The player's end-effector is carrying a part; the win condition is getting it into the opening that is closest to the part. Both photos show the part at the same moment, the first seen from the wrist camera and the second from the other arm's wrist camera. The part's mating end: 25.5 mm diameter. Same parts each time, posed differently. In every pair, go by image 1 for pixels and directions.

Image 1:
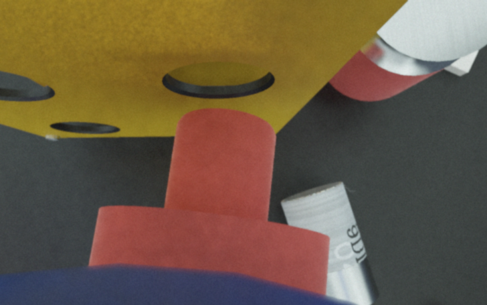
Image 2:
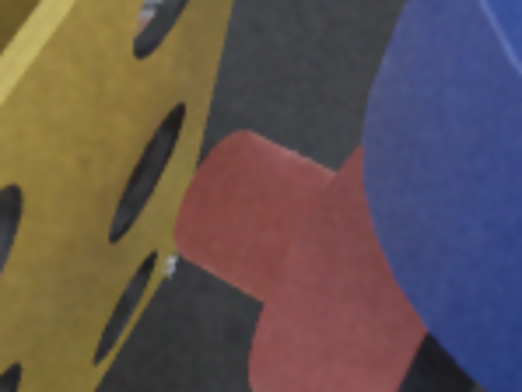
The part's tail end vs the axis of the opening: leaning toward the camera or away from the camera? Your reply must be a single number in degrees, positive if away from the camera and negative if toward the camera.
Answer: -11
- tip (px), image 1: [226, 129]
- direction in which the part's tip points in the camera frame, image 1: [0.12, -0.98, 0.16]

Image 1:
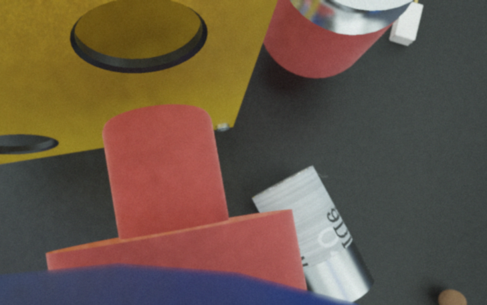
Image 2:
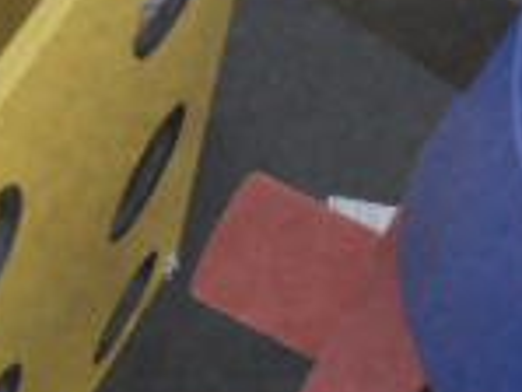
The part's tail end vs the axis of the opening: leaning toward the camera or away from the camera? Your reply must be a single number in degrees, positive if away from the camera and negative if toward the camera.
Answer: 0
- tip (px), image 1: [157, 123]
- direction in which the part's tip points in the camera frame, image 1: [-0.17, -0.98, 0.04]

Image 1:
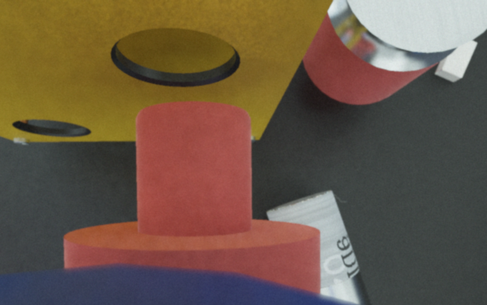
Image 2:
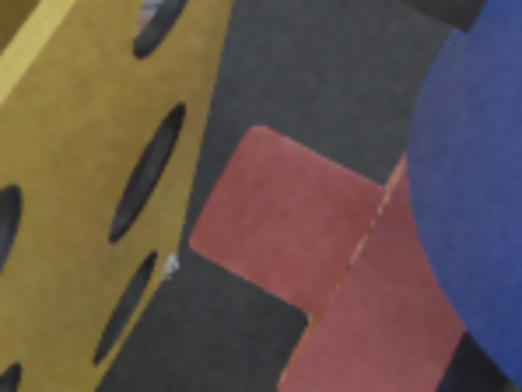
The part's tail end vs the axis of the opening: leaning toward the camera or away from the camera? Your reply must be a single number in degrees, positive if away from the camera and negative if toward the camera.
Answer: 3
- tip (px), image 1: [194, 116]
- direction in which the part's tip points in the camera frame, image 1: [-0.01, -1.00, -0.03]
